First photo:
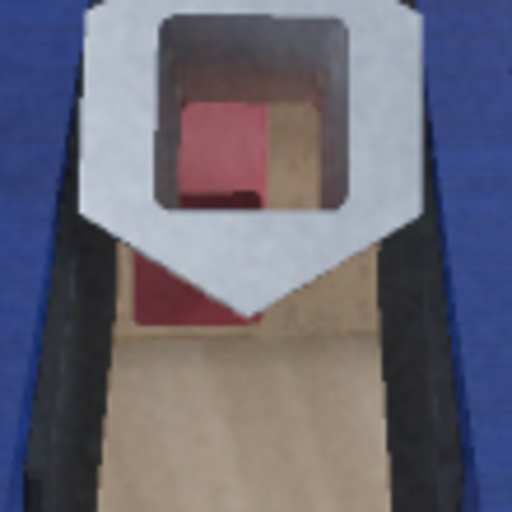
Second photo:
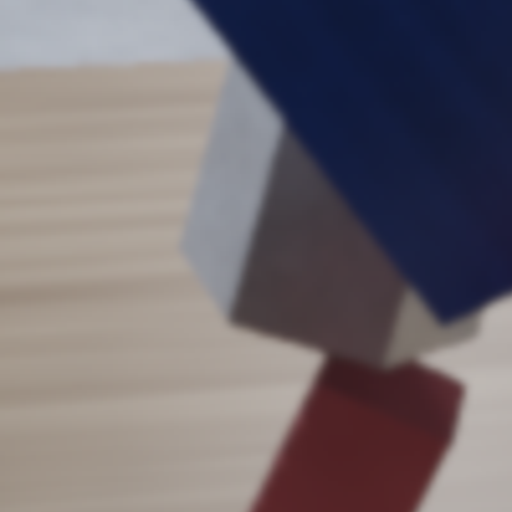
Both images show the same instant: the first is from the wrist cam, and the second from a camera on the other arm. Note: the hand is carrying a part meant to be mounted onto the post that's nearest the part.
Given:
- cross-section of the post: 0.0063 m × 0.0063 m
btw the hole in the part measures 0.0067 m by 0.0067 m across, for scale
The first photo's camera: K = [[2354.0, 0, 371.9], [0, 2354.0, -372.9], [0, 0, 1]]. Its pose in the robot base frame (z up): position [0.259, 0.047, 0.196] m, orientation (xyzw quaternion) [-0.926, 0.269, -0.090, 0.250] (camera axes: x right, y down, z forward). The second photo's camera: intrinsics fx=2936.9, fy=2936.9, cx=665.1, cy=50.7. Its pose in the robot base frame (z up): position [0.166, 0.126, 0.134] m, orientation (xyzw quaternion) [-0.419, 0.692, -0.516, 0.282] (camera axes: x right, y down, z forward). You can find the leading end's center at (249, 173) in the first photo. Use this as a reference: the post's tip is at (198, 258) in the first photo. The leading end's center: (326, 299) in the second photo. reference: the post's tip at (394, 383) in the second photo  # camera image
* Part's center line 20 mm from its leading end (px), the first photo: (250, 142)
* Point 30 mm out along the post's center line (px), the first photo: (171, 372)
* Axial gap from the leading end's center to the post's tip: 1.1 mm
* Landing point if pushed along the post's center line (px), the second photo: (316, 320)
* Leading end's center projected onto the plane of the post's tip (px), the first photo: (249, 171)
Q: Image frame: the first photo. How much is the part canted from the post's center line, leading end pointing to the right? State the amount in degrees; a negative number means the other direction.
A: -1
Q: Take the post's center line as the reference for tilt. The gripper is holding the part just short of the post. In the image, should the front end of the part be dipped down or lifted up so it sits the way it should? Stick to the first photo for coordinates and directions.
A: up
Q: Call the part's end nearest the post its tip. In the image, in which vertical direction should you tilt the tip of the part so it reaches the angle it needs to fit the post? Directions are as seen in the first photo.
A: Up
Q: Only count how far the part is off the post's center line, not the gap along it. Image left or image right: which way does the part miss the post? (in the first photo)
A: Image right
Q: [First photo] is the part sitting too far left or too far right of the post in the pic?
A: too far right
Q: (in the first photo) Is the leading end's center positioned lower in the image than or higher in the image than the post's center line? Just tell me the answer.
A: Higher
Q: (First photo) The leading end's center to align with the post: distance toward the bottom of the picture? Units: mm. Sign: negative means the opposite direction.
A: 4.2
